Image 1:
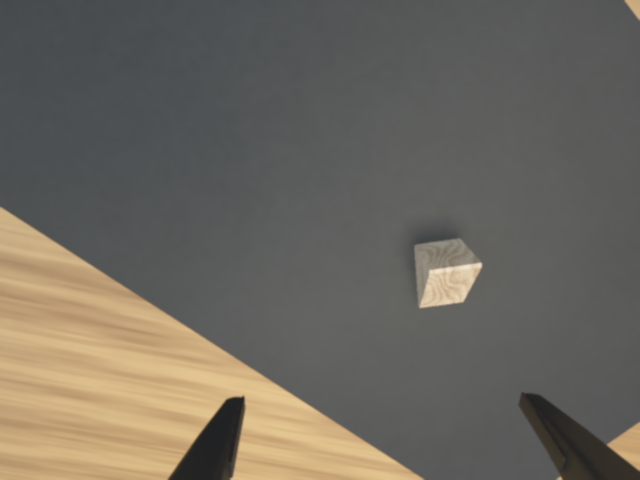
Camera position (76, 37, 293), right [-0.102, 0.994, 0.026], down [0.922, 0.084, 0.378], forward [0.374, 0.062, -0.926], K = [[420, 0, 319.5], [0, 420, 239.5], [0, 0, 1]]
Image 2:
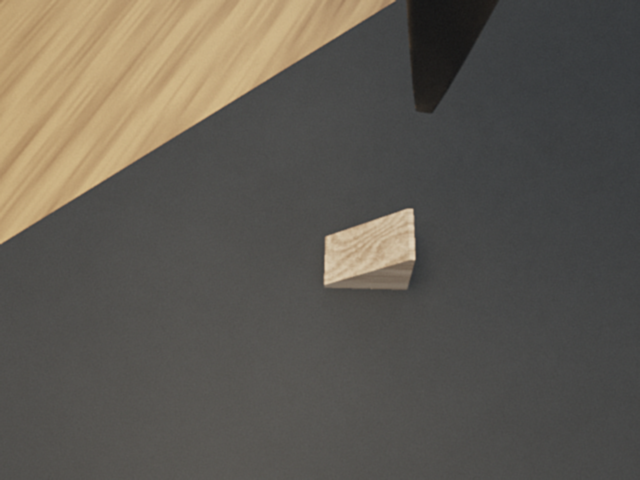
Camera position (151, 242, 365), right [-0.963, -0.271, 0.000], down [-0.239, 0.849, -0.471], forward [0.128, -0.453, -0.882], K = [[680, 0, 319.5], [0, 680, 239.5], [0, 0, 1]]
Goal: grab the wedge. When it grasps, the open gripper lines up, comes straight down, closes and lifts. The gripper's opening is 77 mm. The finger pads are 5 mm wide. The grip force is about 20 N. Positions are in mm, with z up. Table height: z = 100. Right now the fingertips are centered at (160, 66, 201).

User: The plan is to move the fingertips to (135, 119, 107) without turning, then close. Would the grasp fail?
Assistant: Yes.
